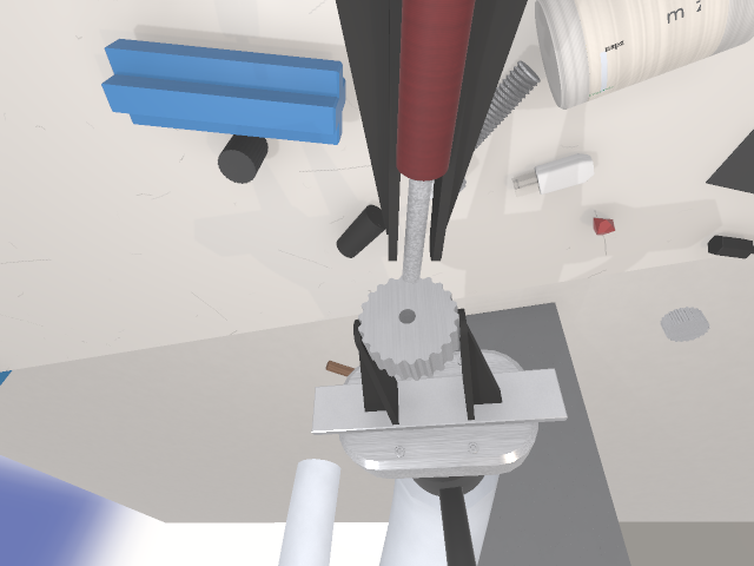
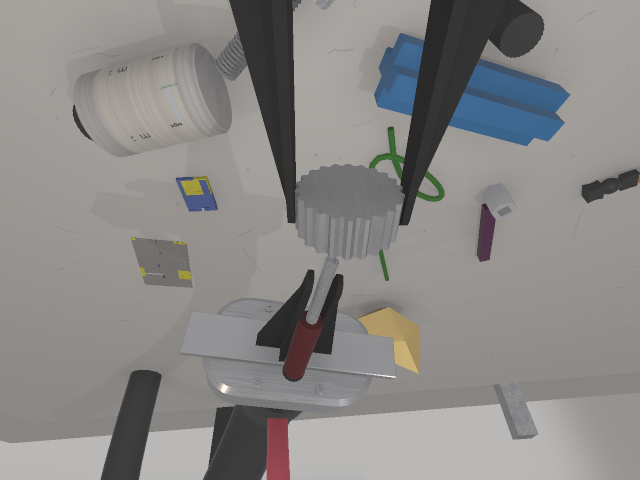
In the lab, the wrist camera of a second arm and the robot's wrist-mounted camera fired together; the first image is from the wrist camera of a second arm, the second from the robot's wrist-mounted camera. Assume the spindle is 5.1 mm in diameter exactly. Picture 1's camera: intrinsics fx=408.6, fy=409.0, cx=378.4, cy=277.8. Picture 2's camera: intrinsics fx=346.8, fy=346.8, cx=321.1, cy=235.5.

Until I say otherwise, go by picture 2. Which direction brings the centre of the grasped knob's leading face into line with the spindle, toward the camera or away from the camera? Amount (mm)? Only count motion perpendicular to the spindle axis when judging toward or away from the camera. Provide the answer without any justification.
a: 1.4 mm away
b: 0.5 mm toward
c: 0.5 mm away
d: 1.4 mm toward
a

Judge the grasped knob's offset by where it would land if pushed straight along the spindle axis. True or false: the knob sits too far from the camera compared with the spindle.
False

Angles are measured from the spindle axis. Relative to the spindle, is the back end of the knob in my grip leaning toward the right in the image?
No

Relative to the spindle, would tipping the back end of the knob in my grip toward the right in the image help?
Yes

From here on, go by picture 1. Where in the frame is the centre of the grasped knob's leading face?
[407, 316]

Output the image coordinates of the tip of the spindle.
[410, 278]

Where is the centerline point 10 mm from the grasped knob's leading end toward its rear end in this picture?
[411, 330]

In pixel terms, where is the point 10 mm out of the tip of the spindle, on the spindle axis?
[408, 298]

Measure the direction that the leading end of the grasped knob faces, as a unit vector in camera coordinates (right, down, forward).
[-0.20, -0.56, -0.81]

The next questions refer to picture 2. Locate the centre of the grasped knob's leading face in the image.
[346, 226]

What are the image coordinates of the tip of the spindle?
[332, 259]

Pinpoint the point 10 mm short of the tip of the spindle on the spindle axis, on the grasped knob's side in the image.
[339, 239]

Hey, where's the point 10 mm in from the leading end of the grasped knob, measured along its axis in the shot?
[348, 199]

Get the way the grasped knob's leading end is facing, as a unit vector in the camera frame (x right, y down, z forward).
[-0.02, 0.78, 0.62]

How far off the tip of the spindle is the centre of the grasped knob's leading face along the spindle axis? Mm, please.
17.6 mm

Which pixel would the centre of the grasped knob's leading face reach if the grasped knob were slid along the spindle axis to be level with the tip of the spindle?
[333, 262]

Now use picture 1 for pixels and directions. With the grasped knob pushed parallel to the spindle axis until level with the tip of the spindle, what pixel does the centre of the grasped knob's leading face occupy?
[410, 282]
